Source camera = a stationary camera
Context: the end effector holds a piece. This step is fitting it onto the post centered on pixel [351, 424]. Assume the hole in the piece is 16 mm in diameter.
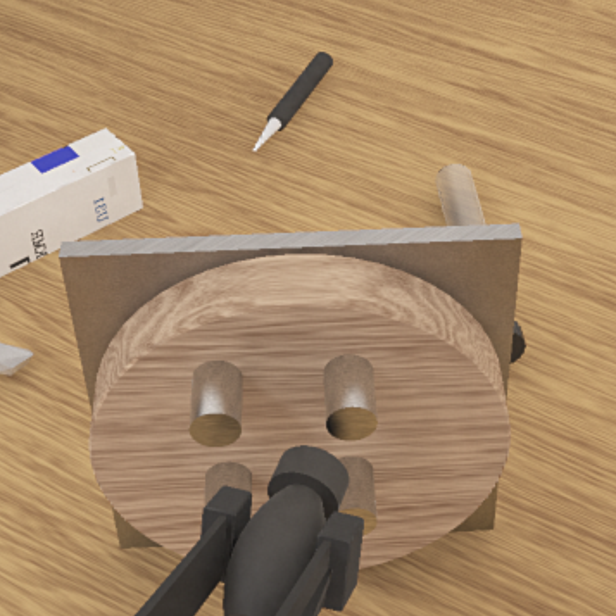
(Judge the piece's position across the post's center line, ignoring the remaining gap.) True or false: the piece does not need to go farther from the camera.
True

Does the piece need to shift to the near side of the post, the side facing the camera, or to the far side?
near

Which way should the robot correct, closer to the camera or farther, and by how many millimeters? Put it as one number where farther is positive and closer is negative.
-14 mm

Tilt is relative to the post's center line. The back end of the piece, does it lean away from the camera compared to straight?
No

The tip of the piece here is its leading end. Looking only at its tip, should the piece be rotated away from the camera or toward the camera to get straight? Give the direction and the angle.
Toward the camera, 4.7°

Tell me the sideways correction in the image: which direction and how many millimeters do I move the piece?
Right, 12 mm

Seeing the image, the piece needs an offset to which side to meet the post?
The right

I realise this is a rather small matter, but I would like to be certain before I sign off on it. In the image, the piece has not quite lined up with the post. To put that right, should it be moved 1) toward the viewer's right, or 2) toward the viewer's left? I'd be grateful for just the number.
1

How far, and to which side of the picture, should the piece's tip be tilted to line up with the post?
19.7° to the left

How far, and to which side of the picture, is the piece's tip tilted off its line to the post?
19.7° to the right

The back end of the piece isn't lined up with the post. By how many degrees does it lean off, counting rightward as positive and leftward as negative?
-19.7°
